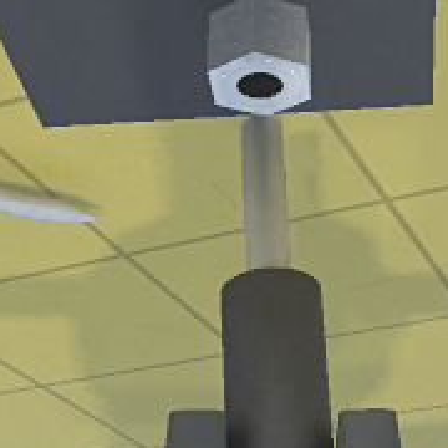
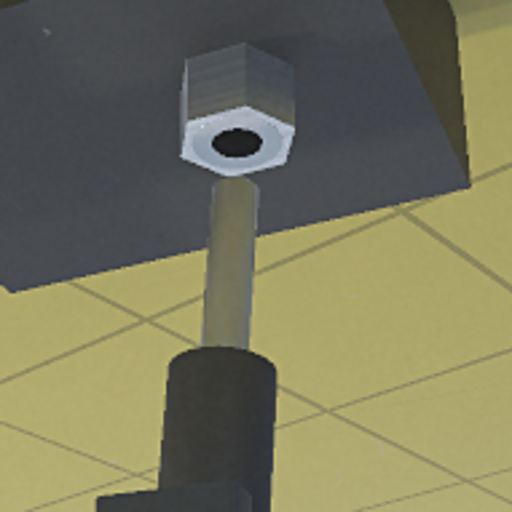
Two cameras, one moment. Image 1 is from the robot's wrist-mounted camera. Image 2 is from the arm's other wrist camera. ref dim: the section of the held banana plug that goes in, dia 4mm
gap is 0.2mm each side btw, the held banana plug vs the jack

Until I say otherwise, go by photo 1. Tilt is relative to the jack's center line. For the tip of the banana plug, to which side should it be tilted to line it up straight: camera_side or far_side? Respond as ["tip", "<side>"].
["tip", "camera_side"]

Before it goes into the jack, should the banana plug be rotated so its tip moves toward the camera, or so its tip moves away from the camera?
It should be rotated so its tip moves toward the camera.

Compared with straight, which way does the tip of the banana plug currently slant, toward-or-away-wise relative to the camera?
Away from the camera

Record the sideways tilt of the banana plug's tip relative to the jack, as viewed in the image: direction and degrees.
Left, 3°

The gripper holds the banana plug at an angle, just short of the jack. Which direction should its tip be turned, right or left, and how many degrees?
Right, 3 degrees
